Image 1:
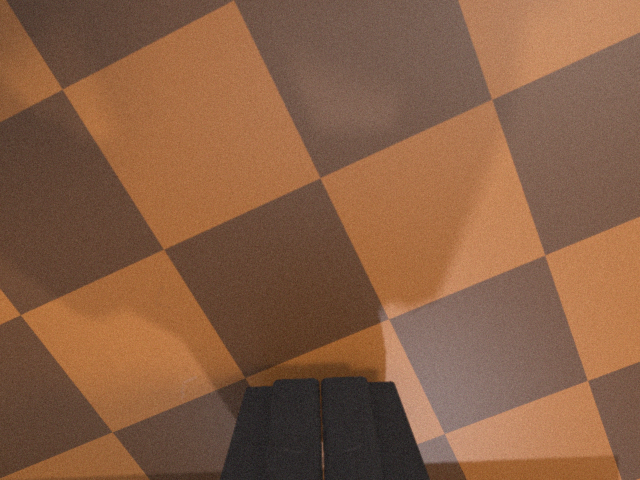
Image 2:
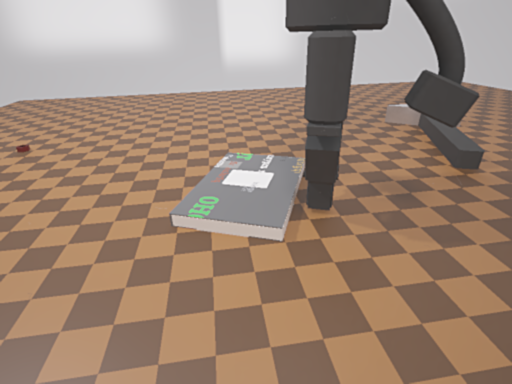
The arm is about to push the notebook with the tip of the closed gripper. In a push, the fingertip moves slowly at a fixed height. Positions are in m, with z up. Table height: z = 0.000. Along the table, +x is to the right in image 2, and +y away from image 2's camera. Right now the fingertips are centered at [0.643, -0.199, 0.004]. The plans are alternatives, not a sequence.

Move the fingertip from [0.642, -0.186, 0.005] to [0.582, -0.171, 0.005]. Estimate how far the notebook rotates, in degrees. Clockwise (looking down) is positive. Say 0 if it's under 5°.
0

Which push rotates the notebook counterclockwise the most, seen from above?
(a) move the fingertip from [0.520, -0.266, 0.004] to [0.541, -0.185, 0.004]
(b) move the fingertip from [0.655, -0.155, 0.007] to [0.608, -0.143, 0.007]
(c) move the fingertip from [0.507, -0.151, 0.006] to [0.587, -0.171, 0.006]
(b)

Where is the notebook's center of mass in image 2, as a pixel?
[248, 186]

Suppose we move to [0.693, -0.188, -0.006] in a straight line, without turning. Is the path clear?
No

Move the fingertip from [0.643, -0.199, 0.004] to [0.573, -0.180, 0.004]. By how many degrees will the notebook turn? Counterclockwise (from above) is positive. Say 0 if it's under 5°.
-14

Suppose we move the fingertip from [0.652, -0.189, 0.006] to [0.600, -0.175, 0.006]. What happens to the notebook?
It slides along with almost no turn.

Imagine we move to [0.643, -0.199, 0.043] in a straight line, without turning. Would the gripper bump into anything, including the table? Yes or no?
No

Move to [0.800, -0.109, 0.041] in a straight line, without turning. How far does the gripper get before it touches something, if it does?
All the way

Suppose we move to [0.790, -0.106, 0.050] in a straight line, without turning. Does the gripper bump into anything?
No.

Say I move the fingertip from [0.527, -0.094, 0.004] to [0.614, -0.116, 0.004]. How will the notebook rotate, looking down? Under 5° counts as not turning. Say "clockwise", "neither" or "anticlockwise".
clockwise

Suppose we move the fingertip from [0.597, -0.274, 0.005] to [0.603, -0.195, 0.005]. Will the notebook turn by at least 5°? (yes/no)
yes

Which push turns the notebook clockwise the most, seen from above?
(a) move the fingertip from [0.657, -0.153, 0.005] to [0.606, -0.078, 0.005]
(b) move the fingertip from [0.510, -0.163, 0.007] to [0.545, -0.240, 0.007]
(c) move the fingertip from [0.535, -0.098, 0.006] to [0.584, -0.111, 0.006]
(c)

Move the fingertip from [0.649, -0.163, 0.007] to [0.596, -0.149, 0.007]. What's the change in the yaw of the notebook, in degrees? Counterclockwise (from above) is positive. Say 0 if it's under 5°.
20

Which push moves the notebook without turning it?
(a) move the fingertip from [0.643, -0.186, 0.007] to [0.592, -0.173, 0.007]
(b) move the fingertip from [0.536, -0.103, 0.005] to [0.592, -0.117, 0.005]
(a)
